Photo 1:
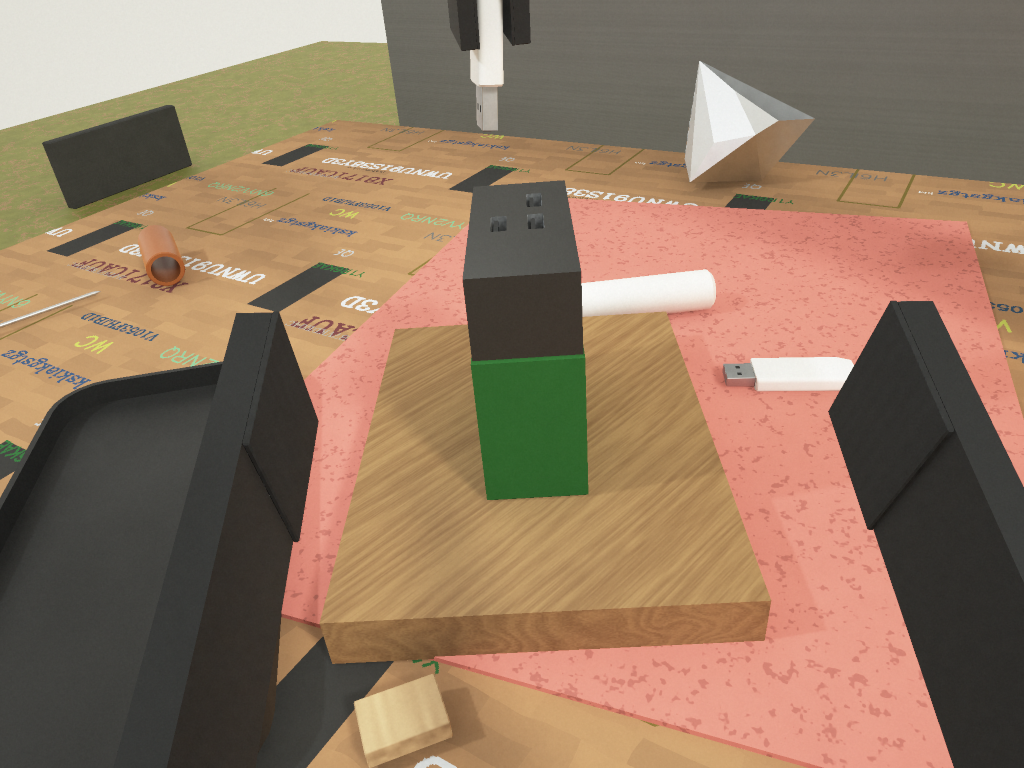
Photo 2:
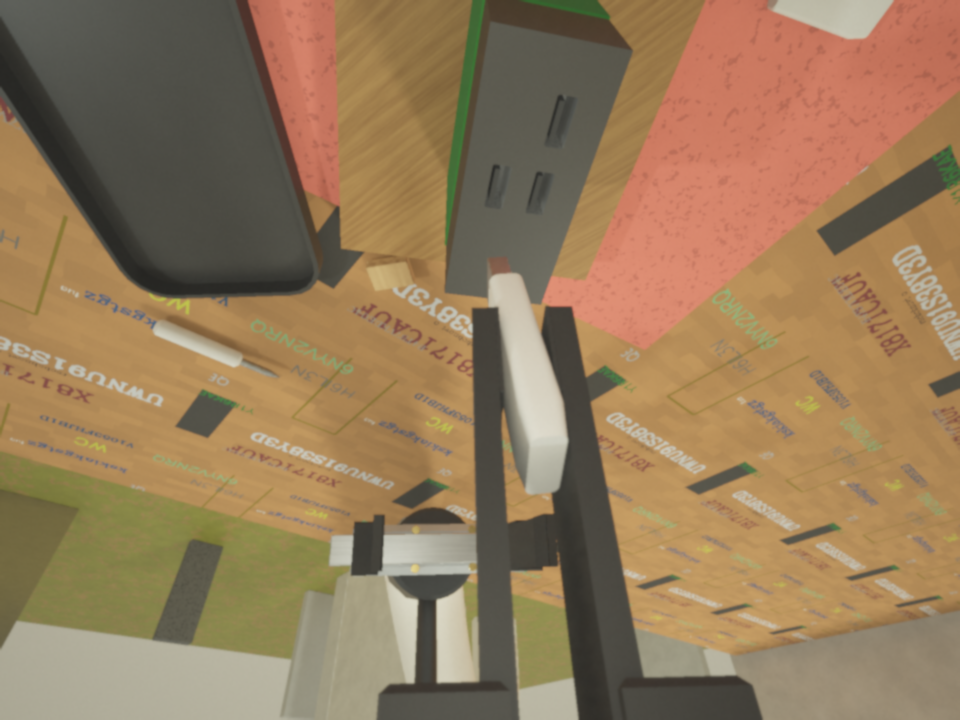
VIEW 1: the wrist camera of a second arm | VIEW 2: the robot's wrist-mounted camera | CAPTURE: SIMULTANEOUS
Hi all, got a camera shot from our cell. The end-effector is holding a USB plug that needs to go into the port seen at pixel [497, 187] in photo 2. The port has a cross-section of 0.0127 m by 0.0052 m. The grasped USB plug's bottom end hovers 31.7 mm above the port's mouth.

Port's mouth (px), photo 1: (498, 223)
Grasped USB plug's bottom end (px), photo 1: (487, 128)
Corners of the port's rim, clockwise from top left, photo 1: (490, 217), (506, 215), (506, 230), (489, 231)
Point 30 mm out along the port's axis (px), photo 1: (490, 127)
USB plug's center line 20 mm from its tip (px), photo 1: (486, 52)
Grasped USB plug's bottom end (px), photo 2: (496, 278)
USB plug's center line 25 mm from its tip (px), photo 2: (514, 346)
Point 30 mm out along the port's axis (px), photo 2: (504, 252)
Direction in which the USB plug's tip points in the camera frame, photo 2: [-0.11, -0.66, 0.74]
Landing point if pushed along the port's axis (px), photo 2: (491, 208)
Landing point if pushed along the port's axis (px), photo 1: (496, 231)

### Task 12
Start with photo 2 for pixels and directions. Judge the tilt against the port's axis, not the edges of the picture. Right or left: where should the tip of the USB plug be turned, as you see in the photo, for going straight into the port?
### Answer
right

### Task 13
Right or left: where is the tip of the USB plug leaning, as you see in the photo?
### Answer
left

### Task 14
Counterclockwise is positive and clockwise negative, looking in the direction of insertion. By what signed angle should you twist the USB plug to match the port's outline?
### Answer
-10°

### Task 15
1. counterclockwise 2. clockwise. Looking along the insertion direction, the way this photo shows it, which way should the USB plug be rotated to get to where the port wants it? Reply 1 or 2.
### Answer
2

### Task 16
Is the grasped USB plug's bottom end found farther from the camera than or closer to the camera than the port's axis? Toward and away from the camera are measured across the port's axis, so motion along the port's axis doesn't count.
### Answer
Farther

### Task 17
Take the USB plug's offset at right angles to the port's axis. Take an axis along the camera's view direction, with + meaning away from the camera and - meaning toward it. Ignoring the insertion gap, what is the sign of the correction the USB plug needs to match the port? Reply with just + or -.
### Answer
-

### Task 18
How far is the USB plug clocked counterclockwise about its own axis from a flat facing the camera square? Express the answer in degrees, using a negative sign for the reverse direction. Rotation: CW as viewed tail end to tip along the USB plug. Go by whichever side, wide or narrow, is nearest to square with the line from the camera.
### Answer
-13

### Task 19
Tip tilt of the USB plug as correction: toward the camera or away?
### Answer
As correction, the tip should be tilted 5° toward the camera.

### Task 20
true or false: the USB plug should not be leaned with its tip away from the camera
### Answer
true

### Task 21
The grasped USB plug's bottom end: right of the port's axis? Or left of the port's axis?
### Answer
Left

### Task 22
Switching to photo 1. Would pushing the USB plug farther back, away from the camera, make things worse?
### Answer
No

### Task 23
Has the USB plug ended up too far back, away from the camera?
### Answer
No
